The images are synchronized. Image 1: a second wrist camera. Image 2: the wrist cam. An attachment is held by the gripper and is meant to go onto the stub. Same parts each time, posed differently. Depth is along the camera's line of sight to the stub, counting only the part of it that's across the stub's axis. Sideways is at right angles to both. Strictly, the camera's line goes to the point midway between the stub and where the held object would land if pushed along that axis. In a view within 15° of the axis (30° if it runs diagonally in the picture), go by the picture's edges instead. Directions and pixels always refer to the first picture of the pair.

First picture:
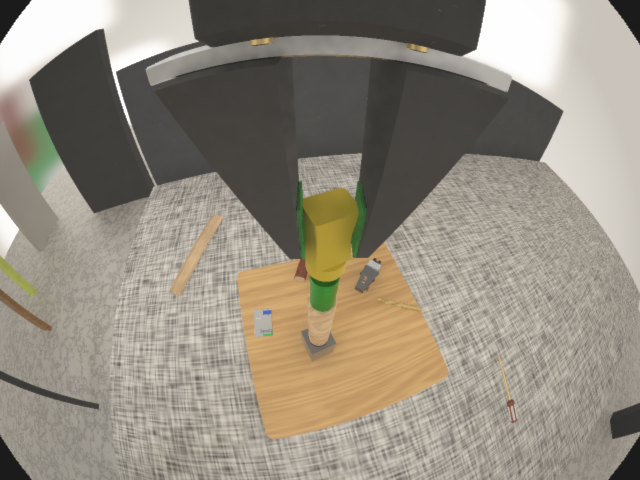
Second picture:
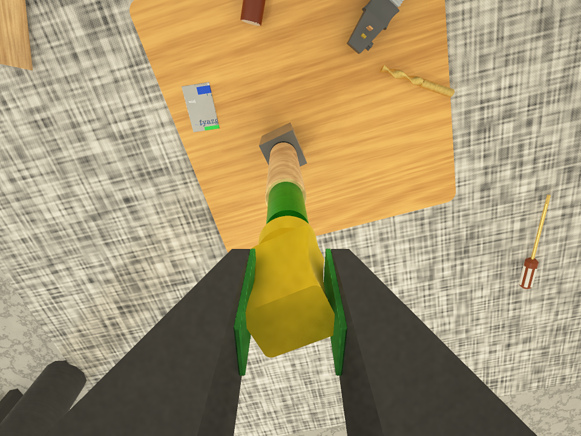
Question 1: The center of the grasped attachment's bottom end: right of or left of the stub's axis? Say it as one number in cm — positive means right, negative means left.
-0.03
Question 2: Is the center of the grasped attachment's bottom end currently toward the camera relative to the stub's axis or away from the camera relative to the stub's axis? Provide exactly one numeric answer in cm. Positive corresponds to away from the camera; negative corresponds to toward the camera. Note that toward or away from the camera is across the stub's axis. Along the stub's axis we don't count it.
-0.01
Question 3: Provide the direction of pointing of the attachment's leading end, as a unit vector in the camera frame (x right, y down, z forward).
[-0.03, 0.63, 0.77]

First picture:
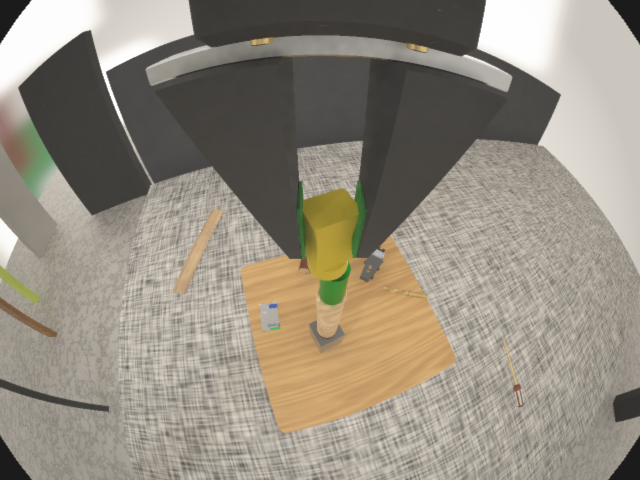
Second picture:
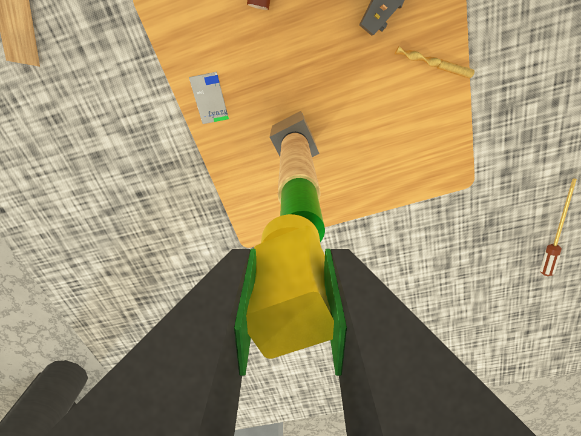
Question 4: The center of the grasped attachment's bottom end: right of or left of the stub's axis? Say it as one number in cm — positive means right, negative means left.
-0.49
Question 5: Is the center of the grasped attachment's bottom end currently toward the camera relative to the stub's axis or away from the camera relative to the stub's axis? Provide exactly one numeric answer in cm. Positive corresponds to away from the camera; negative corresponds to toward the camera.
-0.11
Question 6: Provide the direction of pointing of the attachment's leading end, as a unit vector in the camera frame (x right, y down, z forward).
[0.00, 0.59, 0.81]

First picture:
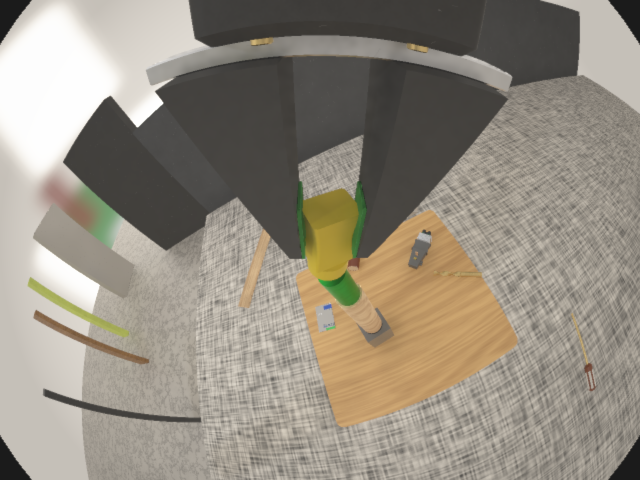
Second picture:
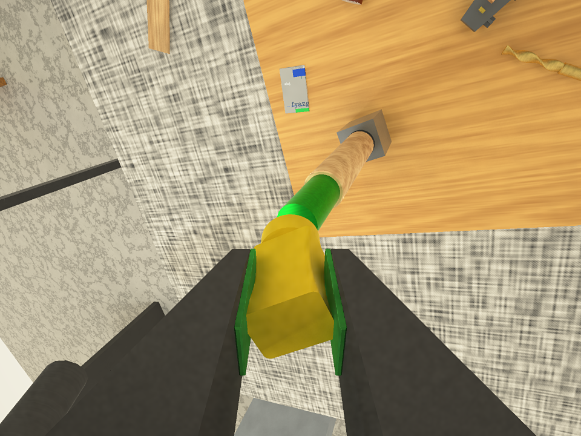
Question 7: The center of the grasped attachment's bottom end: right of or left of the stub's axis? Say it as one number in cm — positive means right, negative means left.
+0.19
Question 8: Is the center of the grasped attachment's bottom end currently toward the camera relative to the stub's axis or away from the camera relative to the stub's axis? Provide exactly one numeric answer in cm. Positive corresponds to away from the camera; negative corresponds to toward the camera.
-0.14
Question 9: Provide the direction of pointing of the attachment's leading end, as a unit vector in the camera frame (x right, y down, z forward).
[0.00, 0.59, 0.81]

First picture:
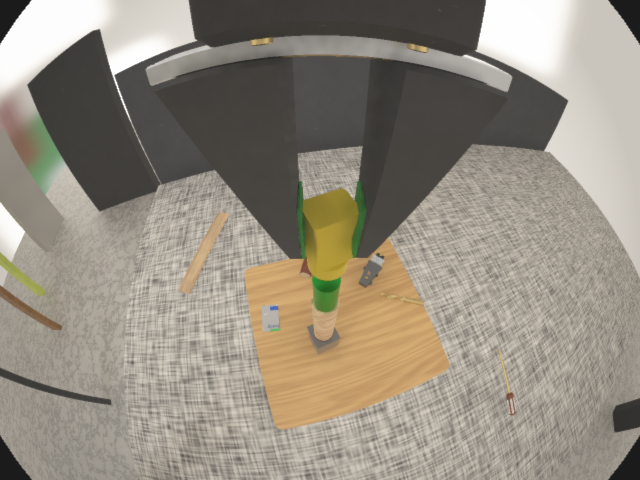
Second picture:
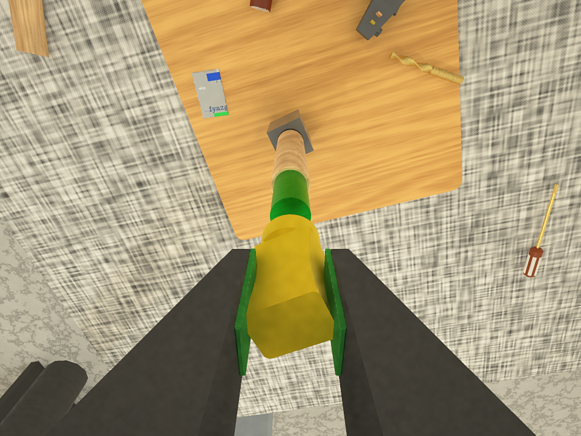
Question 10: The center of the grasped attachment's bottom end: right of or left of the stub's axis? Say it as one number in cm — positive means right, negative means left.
0.00
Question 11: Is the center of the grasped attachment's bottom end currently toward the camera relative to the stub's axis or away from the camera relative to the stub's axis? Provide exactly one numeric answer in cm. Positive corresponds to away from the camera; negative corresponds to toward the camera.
0.00
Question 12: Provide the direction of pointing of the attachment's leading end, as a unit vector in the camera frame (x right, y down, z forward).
[0.00, 0.59, 0.81]

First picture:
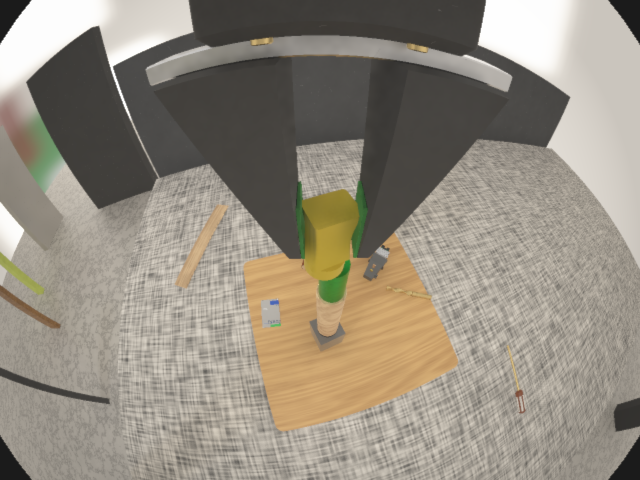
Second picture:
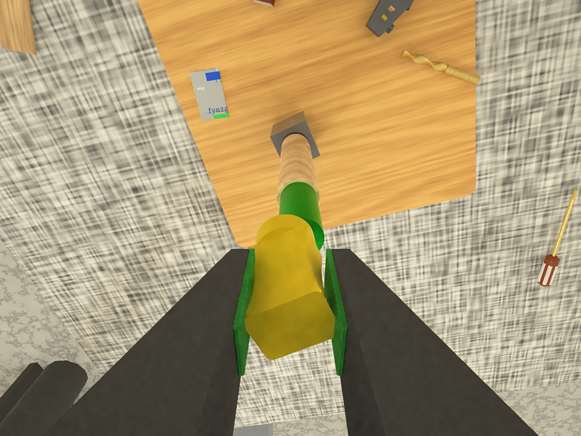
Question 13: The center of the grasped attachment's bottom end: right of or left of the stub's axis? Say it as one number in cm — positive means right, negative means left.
-0.64
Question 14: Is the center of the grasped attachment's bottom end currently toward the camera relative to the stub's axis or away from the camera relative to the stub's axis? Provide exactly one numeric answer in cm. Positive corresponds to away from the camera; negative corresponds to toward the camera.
-0.06
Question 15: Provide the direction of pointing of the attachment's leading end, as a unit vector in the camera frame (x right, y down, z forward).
[-0.06, 0.59, 0.81]

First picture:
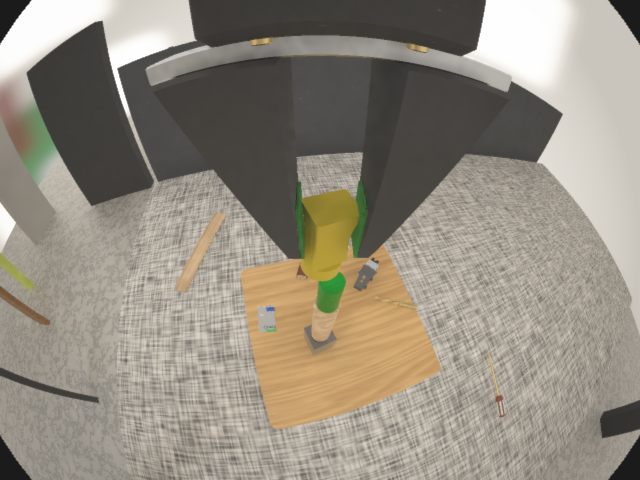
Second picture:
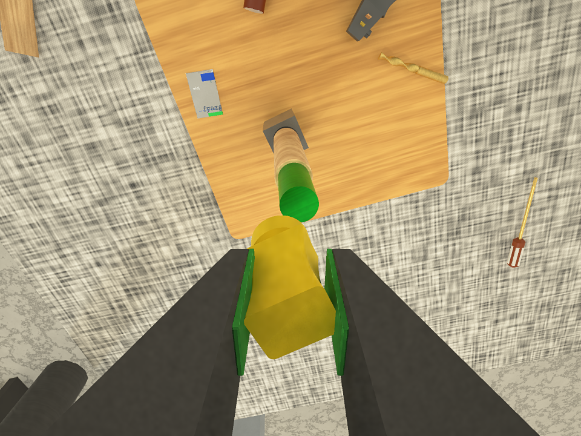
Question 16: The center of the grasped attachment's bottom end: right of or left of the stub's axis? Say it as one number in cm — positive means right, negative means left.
-0.92
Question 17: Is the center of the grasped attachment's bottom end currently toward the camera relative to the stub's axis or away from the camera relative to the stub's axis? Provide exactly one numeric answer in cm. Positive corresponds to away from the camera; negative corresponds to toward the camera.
-0.50
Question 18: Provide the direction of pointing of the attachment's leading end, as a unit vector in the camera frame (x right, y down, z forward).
[-0.12, 0.61, 0.78]
